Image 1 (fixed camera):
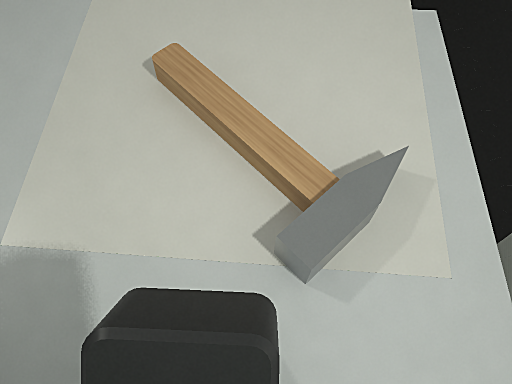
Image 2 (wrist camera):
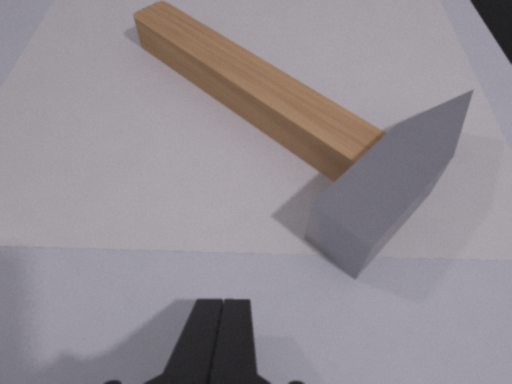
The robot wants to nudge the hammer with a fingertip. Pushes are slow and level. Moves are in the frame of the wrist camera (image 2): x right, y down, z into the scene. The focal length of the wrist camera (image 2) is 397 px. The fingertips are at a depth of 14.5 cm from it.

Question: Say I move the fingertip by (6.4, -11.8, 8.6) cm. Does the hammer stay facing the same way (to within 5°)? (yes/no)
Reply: no

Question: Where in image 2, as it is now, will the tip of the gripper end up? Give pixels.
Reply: (346, 69)

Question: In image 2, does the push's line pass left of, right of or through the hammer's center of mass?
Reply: Left of it

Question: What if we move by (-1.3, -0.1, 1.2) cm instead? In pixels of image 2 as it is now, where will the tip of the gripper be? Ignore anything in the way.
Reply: (193, 307)

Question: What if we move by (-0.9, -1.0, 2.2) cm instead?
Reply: (206, 278)
